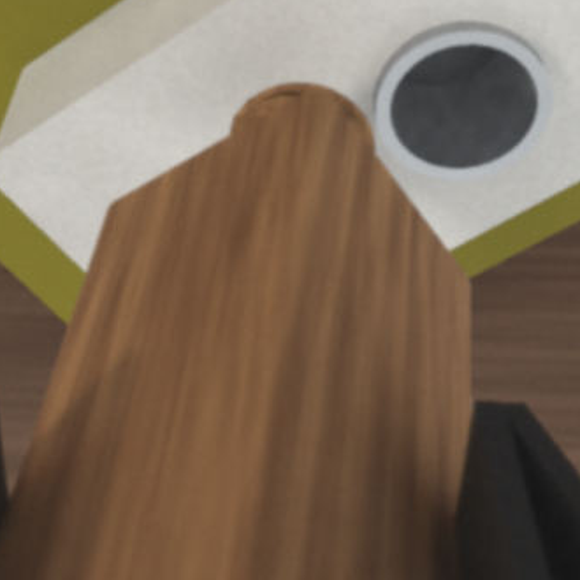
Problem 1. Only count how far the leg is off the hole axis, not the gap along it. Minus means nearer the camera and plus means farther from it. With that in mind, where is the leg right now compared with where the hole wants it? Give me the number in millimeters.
-4 mm

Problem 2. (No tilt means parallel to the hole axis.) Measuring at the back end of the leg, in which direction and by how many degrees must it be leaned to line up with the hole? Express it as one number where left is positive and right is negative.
-6°

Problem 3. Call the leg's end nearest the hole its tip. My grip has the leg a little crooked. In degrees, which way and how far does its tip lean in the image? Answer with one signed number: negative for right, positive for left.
-6°

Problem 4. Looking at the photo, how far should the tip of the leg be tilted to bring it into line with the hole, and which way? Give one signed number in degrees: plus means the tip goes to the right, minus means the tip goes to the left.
-6°

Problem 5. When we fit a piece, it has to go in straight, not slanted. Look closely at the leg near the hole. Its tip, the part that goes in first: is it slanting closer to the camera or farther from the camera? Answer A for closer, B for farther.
B

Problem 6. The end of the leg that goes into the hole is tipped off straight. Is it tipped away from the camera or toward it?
away

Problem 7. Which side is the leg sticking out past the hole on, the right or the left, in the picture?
left

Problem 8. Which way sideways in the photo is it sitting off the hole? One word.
left
